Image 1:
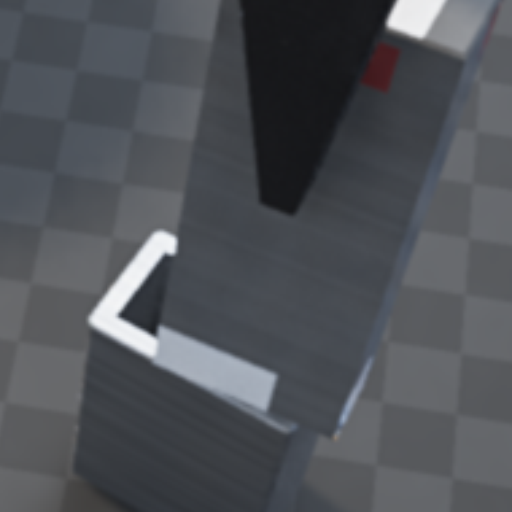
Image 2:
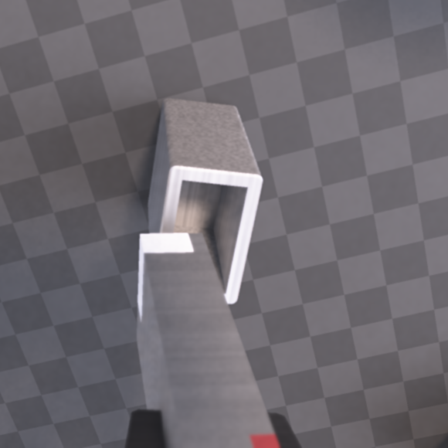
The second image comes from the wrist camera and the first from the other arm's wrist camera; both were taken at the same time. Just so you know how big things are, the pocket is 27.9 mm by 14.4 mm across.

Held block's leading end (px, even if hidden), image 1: (260, 369)
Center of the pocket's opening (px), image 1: (222, 327)
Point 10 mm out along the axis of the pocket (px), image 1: (232, 286)
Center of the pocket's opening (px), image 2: (204, 238)
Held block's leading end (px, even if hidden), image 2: (168, 286)
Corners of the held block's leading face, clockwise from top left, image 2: (142, 234), (199, 233), (192, 334), (138, 335)
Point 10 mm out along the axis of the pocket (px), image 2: (208, 263)
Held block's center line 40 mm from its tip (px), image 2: (198, 414)
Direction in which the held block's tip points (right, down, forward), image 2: [-0.07, -0.38, 0.92]
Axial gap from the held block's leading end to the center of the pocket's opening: 6.3 mm
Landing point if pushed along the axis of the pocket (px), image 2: (167, 270)
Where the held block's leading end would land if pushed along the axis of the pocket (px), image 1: (253, 393)
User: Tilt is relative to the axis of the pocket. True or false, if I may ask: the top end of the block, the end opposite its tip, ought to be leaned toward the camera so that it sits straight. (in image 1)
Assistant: True
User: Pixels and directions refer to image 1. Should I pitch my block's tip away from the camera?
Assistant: Yes.
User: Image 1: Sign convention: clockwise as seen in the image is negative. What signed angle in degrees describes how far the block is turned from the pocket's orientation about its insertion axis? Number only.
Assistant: 5
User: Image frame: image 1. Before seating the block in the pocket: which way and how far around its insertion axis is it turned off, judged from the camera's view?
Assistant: counterclockwise 5°
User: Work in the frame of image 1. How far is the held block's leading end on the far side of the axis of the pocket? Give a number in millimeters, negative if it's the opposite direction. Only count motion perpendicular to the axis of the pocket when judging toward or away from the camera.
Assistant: -9.6
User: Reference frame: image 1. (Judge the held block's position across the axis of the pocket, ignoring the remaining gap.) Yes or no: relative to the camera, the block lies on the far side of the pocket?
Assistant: No
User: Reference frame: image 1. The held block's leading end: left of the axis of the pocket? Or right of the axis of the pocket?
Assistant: Right
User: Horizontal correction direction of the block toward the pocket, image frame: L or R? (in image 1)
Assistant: L
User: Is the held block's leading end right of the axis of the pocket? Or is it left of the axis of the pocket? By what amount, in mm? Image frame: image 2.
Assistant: Left, 9.3 mm
